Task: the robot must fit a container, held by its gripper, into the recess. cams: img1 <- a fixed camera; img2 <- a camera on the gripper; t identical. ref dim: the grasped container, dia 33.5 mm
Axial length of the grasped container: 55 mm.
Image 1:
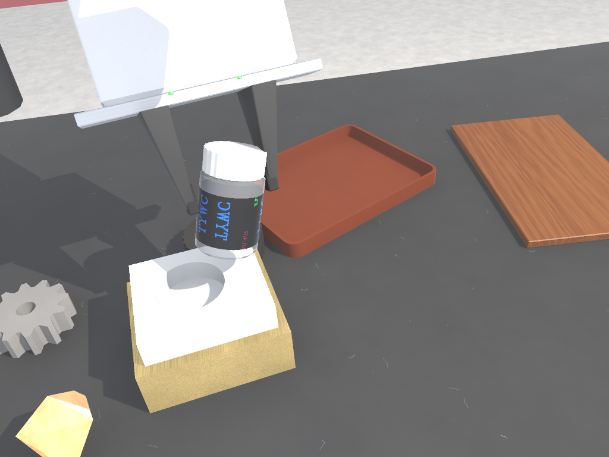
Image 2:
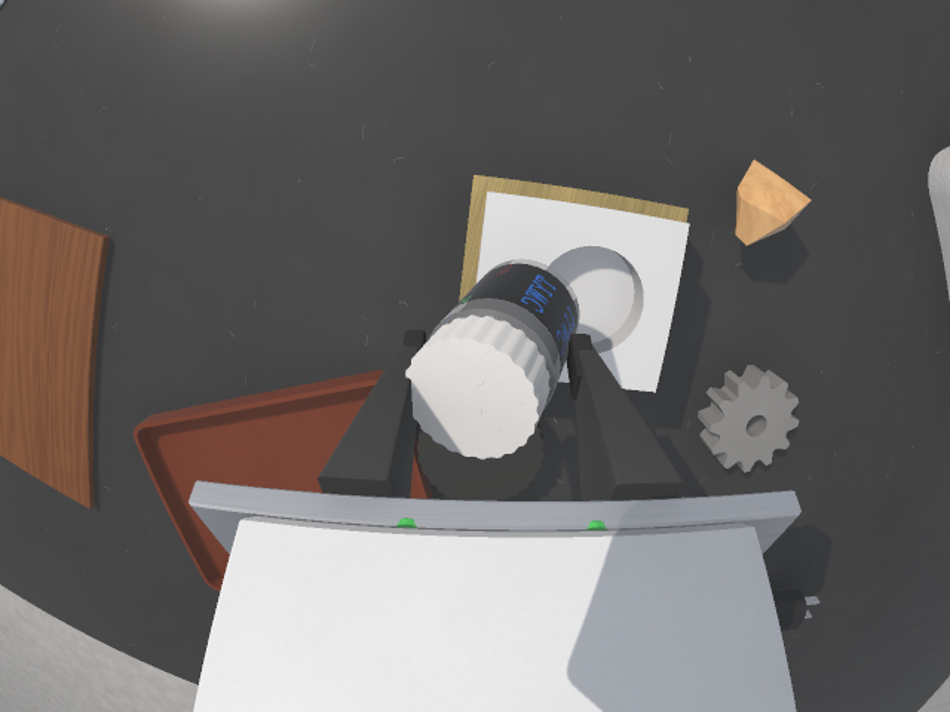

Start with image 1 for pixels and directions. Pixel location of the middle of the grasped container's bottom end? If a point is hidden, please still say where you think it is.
[226, 247]
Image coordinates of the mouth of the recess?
[189, 285]
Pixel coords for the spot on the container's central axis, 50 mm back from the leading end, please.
[234, 158]
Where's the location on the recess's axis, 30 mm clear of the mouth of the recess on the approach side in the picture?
[178, 243]
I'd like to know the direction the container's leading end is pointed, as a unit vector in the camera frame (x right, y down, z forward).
[-0.14, 0.92, 0.36]
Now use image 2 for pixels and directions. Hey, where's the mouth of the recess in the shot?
[590, 301]
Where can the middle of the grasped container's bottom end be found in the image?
[527, 308]
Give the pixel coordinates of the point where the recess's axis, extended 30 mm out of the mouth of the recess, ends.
[610, 323]
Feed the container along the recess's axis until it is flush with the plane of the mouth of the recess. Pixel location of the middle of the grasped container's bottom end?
[522, 296]
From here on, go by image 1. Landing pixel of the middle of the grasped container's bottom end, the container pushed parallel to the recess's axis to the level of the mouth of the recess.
[231, 272]
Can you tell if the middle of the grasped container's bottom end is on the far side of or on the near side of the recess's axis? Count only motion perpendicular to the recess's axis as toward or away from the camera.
Far side
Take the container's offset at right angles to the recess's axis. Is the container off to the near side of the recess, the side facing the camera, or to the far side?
far
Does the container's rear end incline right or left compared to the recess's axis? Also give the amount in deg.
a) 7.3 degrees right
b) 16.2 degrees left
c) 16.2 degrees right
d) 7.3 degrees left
c
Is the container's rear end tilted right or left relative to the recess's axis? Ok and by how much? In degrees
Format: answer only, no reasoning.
Right, 16.2 degrees
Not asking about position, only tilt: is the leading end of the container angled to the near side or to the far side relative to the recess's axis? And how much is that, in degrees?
Near side, 12.8 degrees
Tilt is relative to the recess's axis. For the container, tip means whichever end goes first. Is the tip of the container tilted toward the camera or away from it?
toward
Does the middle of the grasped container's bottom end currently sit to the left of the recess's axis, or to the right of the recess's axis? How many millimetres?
Right, 24 mm
